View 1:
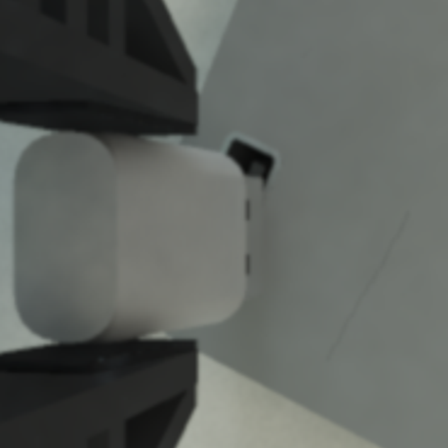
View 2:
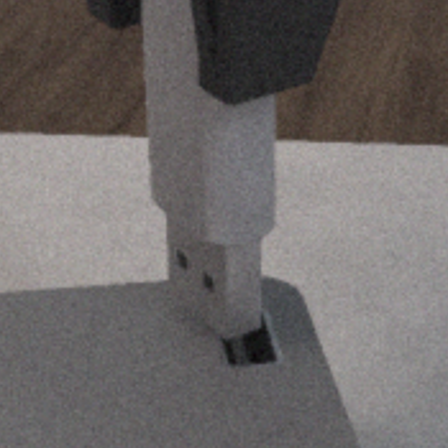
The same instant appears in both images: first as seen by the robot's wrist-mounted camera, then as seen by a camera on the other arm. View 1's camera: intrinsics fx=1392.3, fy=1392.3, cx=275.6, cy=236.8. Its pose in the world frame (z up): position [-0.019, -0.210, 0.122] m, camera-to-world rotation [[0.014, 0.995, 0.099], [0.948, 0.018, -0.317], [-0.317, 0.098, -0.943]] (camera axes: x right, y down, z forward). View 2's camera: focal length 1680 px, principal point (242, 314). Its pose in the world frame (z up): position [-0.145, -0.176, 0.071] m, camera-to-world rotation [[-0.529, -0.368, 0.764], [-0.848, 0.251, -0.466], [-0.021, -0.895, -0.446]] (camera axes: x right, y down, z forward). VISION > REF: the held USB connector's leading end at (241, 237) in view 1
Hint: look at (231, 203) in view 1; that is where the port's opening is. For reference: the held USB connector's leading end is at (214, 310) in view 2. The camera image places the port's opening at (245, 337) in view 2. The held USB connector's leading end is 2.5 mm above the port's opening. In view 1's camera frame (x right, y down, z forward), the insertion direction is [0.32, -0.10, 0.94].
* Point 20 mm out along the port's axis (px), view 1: (153, 220)
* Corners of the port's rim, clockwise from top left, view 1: (233, 136), (277, 157), (230, 269), (187, 247)
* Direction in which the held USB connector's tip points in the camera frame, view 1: [0.27, 0.00, 0.96]
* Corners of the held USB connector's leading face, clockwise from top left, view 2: (167, 291), (202, 280), (262, 329), (226, 342)
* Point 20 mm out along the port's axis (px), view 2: (241, 164)
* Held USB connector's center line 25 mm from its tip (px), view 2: (209, 100)
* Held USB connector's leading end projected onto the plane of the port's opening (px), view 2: (214, 330)
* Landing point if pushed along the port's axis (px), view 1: (250, 234)
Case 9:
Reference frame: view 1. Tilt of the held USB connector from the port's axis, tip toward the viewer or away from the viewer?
Away
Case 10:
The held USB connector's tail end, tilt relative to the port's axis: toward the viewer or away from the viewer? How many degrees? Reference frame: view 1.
Toward, 4 deg
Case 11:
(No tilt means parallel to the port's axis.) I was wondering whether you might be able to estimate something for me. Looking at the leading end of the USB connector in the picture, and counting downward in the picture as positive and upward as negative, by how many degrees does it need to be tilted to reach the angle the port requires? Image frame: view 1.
-5°
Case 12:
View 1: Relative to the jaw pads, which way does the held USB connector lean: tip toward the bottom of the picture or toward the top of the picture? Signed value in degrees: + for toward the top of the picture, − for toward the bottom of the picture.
0
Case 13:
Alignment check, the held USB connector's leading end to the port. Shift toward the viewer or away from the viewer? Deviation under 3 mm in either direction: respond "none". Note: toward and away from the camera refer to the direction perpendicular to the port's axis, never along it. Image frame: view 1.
none
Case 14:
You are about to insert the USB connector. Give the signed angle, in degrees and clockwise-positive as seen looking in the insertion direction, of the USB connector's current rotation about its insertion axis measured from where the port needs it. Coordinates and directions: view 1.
-25°
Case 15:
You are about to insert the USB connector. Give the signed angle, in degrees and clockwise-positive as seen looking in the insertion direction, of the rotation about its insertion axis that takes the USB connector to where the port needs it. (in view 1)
+25°
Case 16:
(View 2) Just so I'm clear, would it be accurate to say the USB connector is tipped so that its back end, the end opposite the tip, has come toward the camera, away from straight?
Yes
